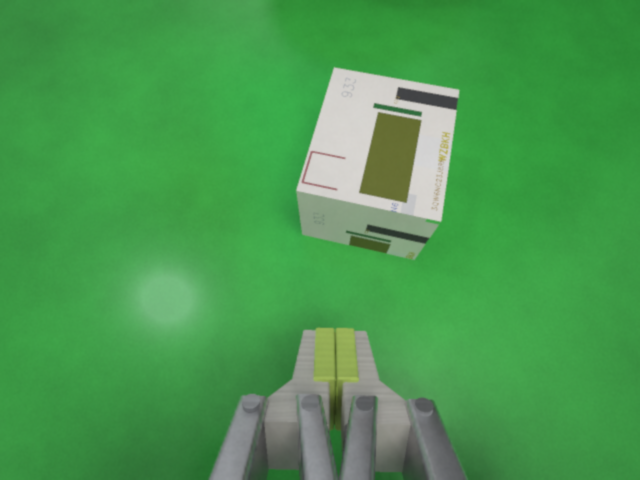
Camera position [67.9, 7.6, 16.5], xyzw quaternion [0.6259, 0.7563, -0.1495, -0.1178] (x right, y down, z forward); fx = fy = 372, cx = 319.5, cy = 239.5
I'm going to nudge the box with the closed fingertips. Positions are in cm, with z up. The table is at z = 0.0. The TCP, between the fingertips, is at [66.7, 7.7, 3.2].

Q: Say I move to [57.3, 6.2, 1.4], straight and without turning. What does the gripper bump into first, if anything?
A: The box

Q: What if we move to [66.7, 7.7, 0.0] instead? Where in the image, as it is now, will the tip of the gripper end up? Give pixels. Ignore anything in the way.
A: [332, 359]

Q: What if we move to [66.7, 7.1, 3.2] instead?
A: [315, 349]
